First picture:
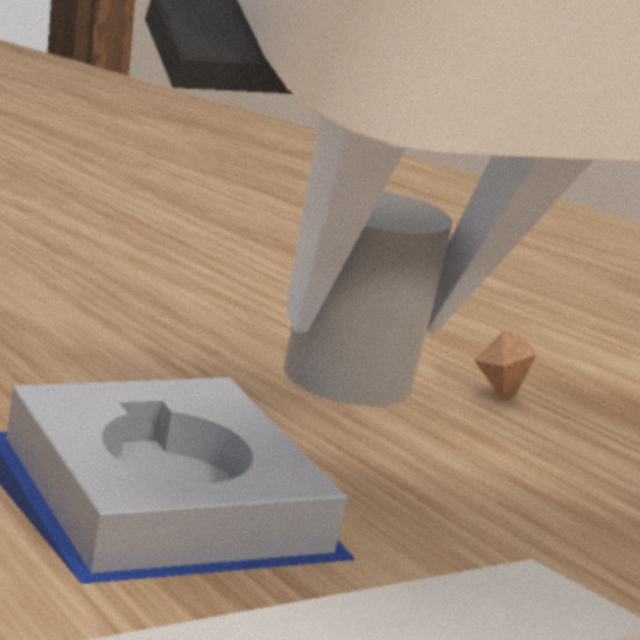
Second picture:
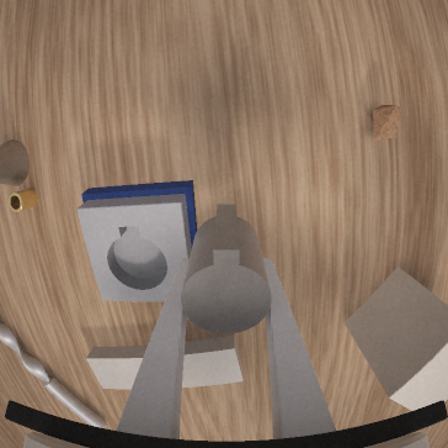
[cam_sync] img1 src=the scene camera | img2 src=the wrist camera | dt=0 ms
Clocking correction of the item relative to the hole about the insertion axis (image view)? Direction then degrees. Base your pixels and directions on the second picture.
CCW 4 deg
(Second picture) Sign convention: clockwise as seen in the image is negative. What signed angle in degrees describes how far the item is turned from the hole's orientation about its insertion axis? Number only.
-4
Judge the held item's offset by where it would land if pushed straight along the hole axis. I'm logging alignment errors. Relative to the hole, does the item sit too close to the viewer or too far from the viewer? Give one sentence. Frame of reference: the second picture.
It sits too close to the viewer.
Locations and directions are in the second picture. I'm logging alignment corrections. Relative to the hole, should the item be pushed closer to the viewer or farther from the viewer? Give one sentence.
It should be pushed farther from the viewer.
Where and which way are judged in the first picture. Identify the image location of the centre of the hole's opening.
(177, 445)
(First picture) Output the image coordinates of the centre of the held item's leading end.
(347, 377)
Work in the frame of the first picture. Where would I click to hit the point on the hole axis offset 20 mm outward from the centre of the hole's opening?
(194, 346)
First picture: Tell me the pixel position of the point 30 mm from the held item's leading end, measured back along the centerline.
(378, 235)
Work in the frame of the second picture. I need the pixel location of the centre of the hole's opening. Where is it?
(136, 264)
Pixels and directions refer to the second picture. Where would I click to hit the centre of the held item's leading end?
(226, 245)
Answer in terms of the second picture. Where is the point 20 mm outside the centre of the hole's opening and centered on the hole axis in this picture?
(122, 290)
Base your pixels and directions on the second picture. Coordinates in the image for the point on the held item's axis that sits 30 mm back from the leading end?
(226, 291)
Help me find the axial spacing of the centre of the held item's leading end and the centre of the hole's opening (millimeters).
7.0 mm
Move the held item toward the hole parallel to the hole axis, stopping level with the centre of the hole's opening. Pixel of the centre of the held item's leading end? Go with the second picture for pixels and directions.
(226, 237)
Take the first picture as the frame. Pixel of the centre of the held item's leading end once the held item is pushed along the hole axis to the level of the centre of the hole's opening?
(340, 409)
